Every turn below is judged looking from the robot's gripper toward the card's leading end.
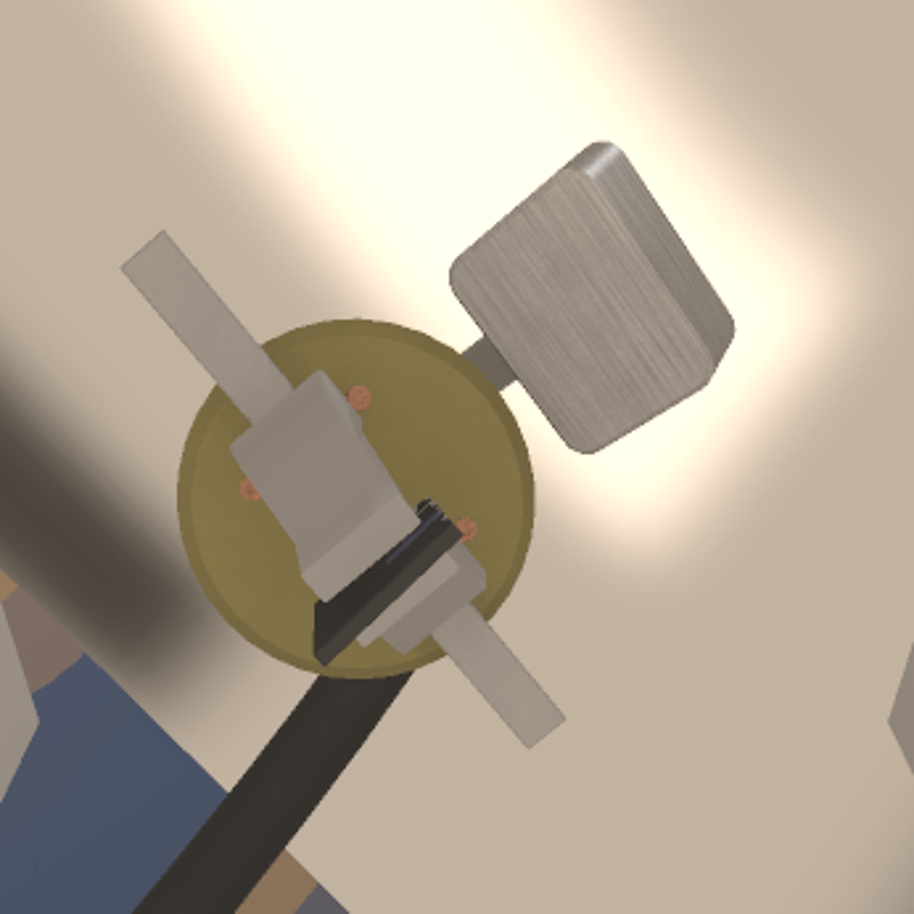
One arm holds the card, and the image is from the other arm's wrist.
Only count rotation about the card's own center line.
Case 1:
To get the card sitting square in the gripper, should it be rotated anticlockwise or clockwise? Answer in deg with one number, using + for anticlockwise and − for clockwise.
4.0
